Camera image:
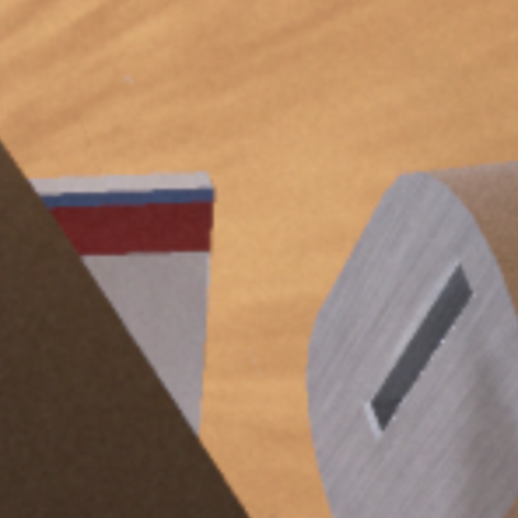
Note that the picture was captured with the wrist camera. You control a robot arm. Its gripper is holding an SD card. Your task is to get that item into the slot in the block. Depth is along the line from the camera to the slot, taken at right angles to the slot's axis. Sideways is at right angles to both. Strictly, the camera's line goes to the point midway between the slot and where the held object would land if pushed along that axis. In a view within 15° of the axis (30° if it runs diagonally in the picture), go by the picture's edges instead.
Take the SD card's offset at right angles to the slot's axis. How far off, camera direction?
4 mm too far from the camera.
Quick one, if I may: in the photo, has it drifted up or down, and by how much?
Up, 5 mm
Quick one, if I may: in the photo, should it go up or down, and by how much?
Down, 5 mm
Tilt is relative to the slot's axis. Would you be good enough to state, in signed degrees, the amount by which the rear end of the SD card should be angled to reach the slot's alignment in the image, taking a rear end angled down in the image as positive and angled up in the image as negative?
+4°
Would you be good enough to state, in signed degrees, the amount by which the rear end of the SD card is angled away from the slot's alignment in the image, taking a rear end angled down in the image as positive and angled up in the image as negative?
-4°
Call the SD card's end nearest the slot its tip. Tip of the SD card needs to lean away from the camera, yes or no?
Yes
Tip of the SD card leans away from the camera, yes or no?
No
